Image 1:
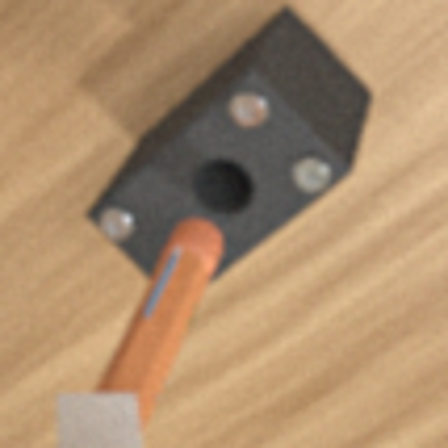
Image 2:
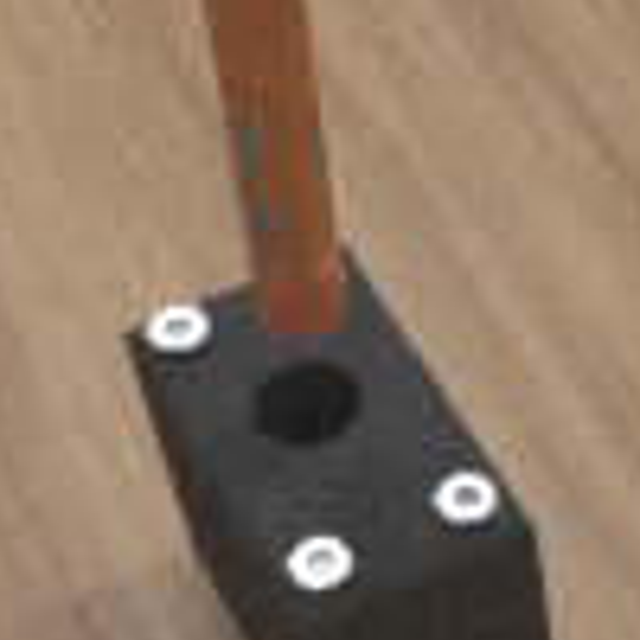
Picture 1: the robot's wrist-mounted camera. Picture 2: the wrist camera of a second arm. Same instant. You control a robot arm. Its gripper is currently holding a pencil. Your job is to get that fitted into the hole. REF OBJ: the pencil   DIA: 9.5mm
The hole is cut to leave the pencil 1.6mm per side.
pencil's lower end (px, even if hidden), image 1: (199, 238)
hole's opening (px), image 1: (223, 187)
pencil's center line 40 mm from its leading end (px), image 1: (138, 369)
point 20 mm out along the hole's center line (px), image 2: (277, 281)

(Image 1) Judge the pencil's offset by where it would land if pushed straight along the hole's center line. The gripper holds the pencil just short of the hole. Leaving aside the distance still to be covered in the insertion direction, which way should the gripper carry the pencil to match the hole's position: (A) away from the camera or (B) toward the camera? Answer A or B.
B
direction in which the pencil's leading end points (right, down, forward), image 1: [0.35, -0.45, 0.82]
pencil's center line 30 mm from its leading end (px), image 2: (270, 104)
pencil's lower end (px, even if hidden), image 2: (302, 310)
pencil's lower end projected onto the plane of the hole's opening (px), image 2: (326, 412)

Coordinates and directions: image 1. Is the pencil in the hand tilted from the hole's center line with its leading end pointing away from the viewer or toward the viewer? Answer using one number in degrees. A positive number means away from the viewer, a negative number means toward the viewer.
-3
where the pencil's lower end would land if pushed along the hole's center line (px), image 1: (219, 198)
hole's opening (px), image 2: (307, 403)
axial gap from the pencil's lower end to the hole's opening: 17 mm
